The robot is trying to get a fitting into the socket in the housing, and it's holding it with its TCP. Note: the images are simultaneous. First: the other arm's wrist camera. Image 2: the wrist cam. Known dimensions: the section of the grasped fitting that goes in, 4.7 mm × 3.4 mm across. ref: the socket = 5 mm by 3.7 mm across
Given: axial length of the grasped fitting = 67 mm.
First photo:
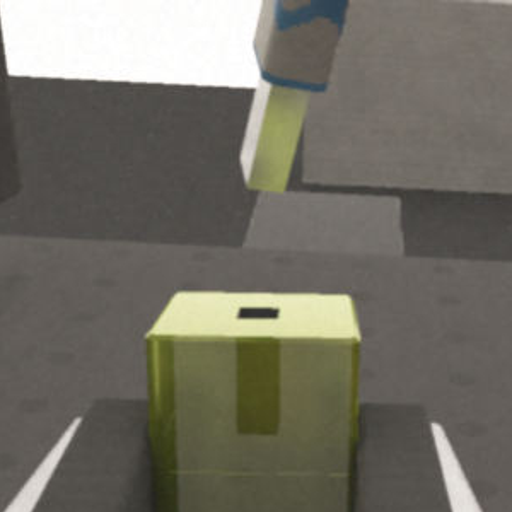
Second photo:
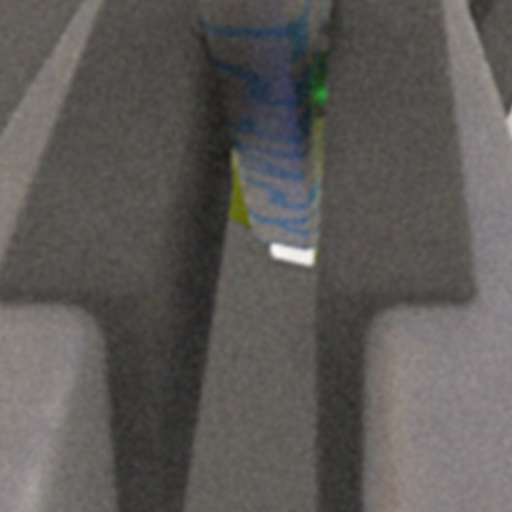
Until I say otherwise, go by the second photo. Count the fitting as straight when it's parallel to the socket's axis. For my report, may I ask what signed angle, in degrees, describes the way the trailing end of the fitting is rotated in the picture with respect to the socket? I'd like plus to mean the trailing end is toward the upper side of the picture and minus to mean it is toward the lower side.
+28°
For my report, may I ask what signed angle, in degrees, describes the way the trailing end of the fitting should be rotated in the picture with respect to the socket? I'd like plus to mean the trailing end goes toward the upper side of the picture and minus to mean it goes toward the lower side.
-28°
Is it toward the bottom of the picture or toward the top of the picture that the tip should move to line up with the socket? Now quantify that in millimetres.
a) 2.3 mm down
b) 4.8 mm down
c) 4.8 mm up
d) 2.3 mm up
c
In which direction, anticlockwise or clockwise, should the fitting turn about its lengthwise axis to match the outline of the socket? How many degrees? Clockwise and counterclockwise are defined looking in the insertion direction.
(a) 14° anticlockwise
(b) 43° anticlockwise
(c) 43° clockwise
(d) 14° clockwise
d
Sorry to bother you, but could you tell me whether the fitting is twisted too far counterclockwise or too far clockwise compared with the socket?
Counterclockwise
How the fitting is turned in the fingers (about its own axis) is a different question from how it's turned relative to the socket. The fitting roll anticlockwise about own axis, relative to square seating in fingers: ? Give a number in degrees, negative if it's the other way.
-13
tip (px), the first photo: (261, 176)
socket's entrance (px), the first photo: (258, 313)
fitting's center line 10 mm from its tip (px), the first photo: (287, 72)
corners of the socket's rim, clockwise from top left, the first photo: (239, 307), (280, 307), (278, 319), (235, 318)
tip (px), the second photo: (299, 235)
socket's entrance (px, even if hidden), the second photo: (326, 158)
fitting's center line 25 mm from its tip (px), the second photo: (287, 144)
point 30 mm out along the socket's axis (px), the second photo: (329, 229)
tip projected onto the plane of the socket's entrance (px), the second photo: (300, 208)
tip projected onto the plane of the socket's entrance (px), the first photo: (261, 301)
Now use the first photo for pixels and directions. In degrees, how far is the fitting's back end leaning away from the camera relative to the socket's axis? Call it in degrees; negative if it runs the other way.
-26
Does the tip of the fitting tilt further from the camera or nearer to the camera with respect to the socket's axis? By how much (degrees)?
26° further
